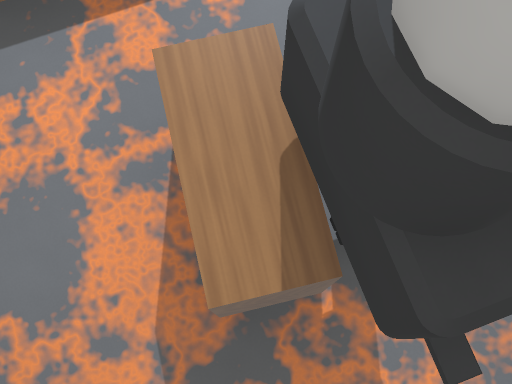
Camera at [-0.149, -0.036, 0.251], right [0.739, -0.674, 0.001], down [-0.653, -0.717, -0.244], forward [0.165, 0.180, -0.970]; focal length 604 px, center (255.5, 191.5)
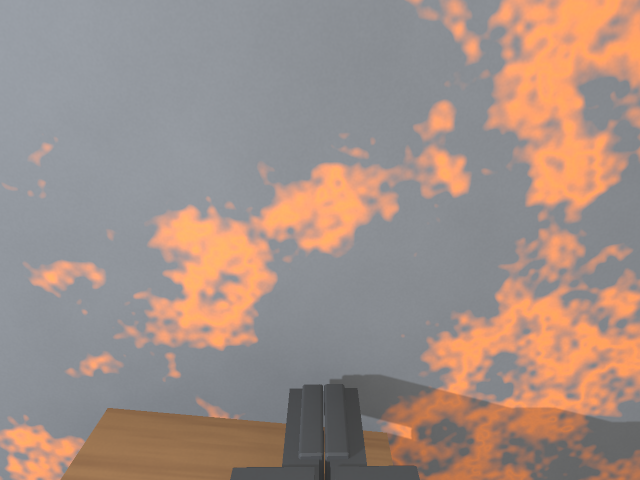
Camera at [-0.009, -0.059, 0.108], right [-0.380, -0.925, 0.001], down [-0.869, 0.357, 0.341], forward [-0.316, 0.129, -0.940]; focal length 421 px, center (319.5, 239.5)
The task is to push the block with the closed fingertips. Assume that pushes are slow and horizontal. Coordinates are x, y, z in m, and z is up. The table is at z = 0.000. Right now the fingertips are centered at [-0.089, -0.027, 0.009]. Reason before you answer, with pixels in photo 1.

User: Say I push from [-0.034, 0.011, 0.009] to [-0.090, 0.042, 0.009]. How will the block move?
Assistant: Center of mass: [244, 182]
Path: [378, 77] to [234, 110]
Looking along the push, its line passes 0.038 m right of the center of mass.
Pushing on the right turns it counterclockwise.
Answer: It slides, and turns counterclockwise by about 20° (seen from above).
